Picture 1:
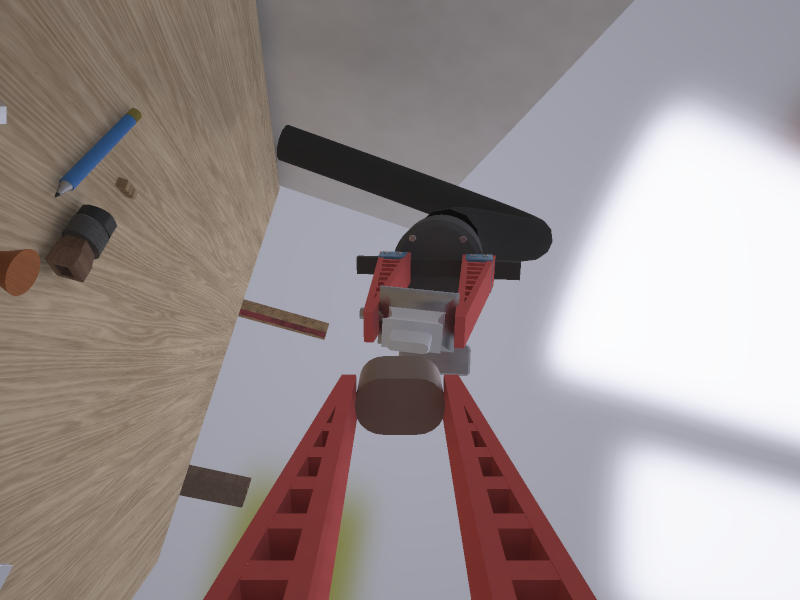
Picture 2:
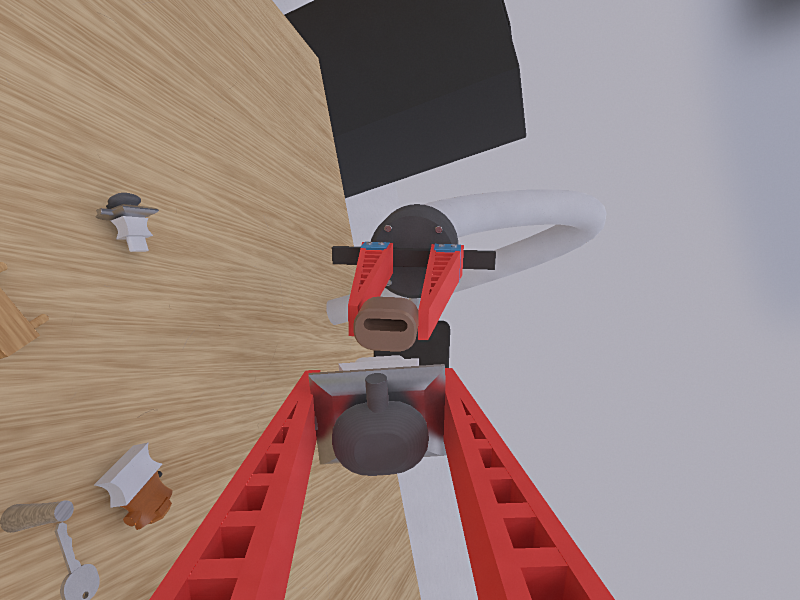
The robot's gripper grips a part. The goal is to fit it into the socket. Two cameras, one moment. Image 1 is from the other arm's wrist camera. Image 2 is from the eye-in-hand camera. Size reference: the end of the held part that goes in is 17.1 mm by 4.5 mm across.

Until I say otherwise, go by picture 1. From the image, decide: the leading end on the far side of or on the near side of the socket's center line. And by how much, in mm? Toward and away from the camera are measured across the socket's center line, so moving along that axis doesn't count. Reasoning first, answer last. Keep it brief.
Leading end at (407, 347), socket at (401, 388)
Gap along the axis ≈ 30.3 mm
Pushed straight in, it lands at (408, 384)
Its miss has a component of 3.8 px to the near side
Scale that way ≈ 2.77 px/mm
Offset = 3.8 / 2.77 = 1.4 mm
So: Near side, 1.4 mm
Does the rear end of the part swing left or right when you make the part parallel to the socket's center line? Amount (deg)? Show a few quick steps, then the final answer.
Leading end at (407, 347)
30 mm back along its center line: (416, 320)
If it were straight, that would be at (406, 320)
The difference has a component of 10.4 px right
At about 2.22 px/mm, that's 10.4 / 2.22 = 4.7 mm
Its rear end leans asin(4.7 / 30) = 9° that way, so its leading end points left
So: Left, 9°
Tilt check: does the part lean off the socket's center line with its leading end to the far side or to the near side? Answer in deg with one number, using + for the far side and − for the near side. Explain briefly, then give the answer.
Leading end at (407, 347)
30 mm back along its center line: (416, 320)
If it were straight, that would be at (406, 320)
The difference has a component of 0.1 px to the near side
At about 2.09 px/mm, that's 0.1 / 2.09 = 0.0 mm
Its rear end leans asin(0.0 / 30) = 0° that way
So: 0
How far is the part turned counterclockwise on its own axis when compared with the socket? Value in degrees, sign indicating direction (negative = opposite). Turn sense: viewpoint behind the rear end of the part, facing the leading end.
+3
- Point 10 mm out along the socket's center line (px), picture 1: (401, 374)
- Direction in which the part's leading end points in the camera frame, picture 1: [-0.16, 0.30, -0.94]
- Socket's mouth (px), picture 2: (385, 325)
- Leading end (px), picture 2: (379, 362)
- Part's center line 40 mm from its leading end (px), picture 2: (380, 433)
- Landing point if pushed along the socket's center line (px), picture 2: (391, 328)
